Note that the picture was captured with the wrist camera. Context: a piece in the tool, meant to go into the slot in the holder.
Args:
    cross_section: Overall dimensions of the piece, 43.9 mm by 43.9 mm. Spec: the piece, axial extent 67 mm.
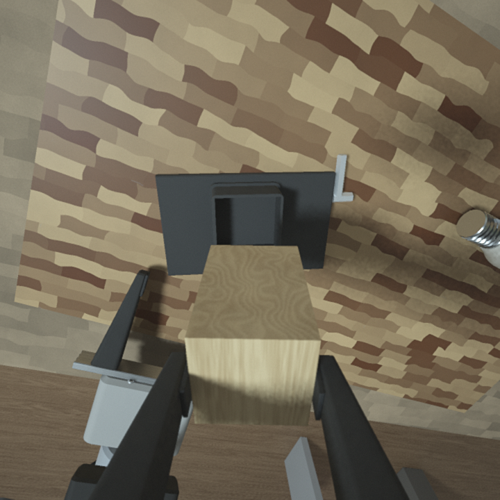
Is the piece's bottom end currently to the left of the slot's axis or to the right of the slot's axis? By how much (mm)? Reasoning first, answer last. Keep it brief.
Tip at (253, 281), slot at (248, 228)
Gap along the axis ≈ 65.9 mm
Pushed straight in, it lands at (243, 232)
Its miss has a component of 5.3 px to the left
Scale that way ≈ 1.39 px/mm
Offset = 5.3 / 1.39 = 3.8 mm
Answer: Left, 3.8 mm
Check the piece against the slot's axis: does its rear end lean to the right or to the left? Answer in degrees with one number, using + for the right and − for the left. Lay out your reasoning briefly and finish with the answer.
Tip at (253, 281)
50 mm back along its center line: (252, 350)
If it were straight, that would be at (267, 349)
The difference has a component of 14.7 px to the left
At about 2.49 px/mm, that's 14.7 / 2.49 = 5.9 mm
Its rear end leans asin(5.9 / 50) = 7° that way, so its tip points to the right
Answer: -7
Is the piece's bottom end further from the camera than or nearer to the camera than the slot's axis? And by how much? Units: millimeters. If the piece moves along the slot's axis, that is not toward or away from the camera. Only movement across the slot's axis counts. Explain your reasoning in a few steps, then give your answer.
Tip at (253, 281), slot at (248, 228)
Gap along the axis ≈ 65.9 mm
Pushed straight in, it lands at (243, 232)
Its miss has a component of 2.9 px further from the camera
Scale that way ≈ 1.27 px/mm
Offset = 2.9 / 1.27 = 2.3 mm
Answer: Further, 2.3 mm
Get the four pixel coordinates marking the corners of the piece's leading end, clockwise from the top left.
(211, 244), (297, 246), (291, 314), (214, 313)
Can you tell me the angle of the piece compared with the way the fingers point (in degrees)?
0°
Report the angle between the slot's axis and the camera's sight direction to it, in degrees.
24°
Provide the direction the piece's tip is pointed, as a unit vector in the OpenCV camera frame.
[0.02, -0.47, 0.88]
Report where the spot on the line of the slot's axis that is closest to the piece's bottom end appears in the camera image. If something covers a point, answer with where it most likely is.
(259, 276)
